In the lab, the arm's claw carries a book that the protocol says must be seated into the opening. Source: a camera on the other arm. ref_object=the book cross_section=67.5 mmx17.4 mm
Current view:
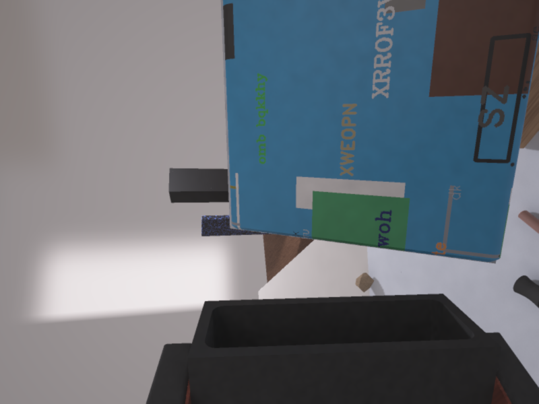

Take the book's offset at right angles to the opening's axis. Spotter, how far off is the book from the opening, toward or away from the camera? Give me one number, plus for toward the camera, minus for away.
-8 mm
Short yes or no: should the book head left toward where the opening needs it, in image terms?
Yes
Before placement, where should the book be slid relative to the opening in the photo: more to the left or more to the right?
It should be slid more to the left.
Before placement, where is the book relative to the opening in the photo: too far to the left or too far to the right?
It's too far to the right.
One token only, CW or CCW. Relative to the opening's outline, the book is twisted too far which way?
CW
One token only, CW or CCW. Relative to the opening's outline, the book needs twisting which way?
CCW
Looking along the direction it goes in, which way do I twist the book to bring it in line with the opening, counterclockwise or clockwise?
Twist it 25° counterclockwise.
